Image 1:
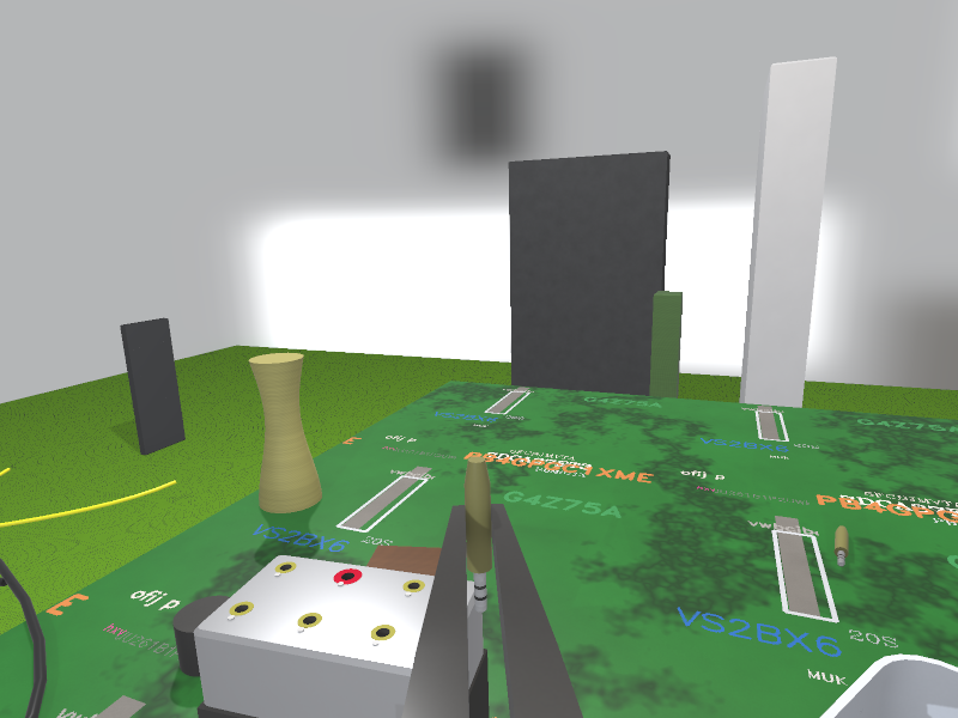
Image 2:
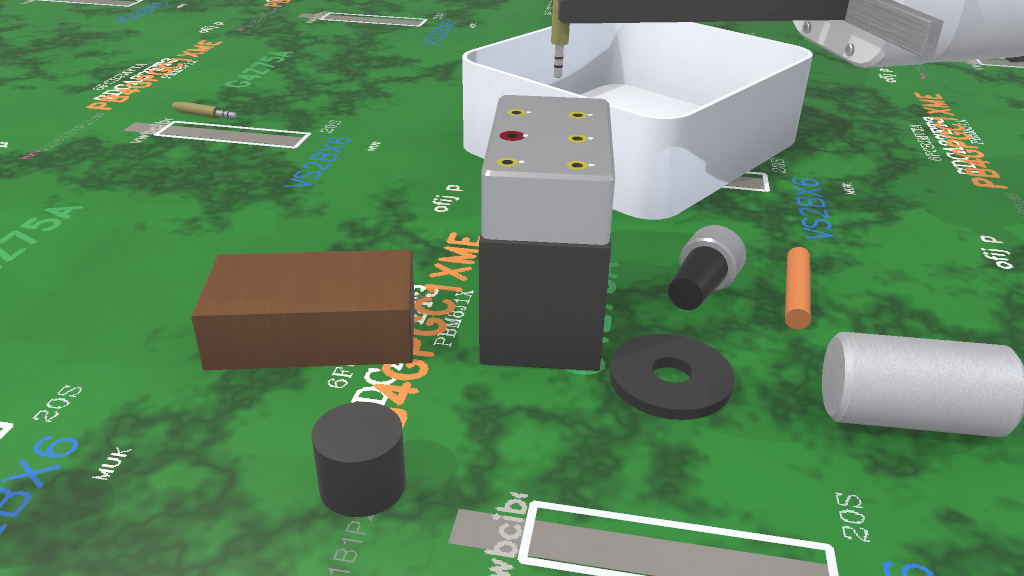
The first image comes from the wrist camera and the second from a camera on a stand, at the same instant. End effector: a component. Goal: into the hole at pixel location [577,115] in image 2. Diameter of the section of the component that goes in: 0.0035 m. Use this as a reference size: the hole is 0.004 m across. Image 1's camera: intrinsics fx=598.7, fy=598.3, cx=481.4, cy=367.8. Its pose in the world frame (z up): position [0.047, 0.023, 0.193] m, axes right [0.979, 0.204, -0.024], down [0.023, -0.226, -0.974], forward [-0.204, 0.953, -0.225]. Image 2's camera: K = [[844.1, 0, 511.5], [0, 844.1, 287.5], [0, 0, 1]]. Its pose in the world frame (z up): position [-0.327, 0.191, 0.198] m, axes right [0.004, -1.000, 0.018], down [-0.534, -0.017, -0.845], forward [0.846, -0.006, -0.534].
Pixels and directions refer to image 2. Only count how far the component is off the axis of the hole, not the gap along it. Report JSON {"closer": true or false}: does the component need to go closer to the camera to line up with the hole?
{"closer": true}

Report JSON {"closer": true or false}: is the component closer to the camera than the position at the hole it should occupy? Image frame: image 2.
{"closer": false}

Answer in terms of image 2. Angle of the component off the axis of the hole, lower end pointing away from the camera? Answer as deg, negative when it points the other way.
0

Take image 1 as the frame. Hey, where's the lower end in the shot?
(480, 610)

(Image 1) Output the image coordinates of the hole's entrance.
(382, 632)

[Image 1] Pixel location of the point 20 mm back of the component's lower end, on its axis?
(479, 547)

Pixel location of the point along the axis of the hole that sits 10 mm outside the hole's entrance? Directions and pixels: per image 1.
(380, 601)

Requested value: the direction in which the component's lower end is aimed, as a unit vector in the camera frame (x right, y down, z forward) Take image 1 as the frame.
[0.02, 0.97, 0.23]

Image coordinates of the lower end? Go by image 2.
(557, 76)

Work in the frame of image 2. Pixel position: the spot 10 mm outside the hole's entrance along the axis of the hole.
(579, 90)

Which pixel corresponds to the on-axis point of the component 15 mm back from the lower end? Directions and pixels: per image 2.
(559, 40)

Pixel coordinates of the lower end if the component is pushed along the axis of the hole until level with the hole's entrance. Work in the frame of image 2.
(557, 91)

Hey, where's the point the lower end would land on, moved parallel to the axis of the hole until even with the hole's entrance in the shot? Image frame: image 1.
(481, 628)

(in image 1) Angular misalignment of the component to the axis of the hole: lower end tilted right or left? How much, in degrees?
0°

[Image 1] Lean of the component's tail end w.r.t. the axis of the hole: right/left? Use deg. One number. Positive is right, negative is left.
0
